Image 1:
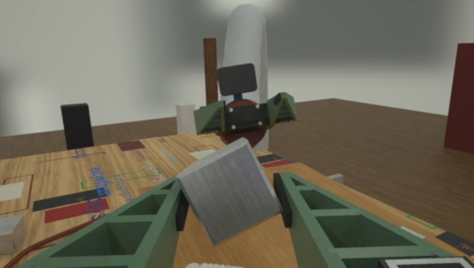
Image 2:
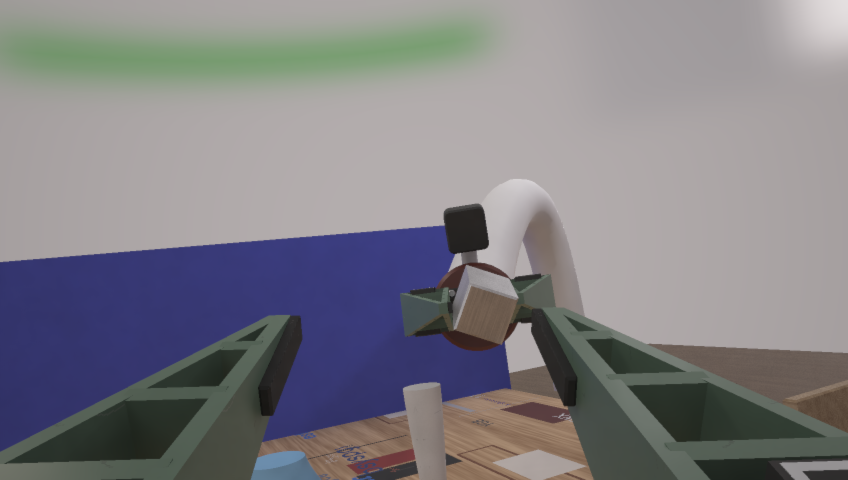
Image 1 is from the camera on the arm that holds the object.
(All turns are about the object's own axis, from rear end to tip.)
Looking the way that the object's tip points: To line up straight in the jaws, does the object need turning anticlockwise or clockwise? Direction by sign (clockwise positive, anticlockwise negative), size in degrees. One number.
+26
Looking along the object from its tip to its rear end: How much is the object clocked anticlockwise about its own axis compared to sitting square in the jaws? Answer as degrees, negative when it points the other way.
-26
